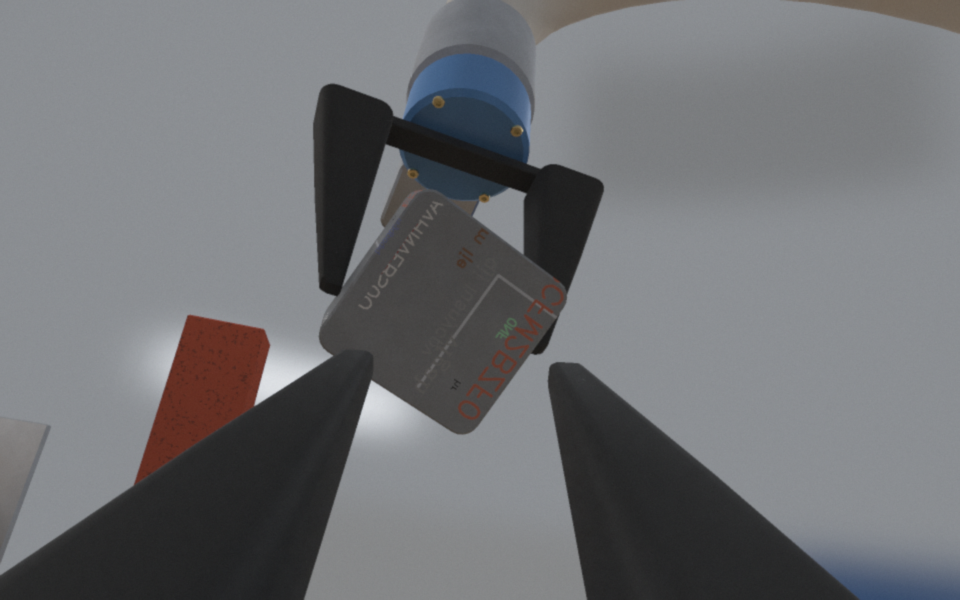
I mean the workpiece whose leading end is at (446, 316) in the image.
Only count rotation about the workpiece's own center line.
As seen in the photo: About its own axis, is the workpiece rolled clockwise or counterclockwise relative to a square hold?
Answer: clockwise

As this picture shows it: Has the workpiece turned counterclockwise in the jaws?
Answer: no

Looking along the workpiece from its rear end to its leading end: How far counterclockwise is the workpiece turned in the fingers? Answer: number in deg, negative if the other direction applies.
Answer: +18

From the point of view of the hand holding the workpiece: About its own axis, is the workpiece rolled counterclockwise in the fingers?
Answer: yes
